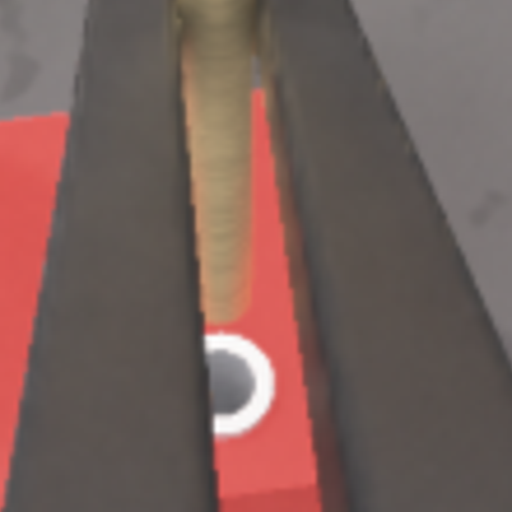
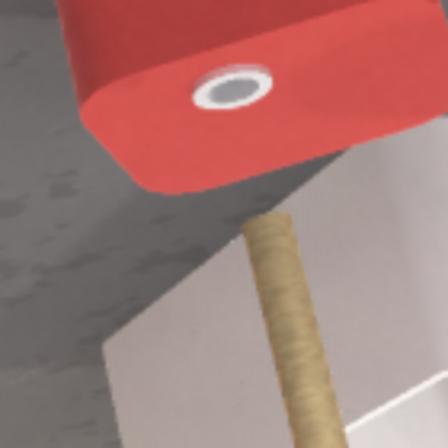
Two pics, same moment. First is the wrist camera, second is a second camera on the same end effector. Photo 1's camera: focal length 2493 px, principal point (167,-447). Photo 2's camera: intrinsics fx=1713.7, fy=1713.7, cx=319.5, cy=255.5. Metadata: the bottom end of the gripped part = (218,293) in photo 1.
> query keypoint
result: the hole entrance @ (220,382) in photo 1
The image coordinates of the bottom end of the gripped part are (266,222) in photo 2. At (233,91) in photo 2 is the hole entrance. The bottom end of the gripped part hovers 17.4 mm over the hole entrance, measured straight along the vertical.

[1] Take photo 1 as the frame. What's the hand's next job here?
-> It's lined up and straight, so slide it straight in.
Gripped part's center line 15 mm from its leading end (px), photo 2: (295,342)
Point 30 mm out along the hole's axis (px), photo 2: (290,323)
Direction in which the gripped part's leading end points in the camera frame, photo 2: [-0.23, -0.92, 0.31]
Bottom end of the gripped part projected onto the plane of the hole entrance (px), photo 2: (233,89)
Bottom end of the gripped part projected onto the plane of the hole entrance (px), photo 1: (219,385)
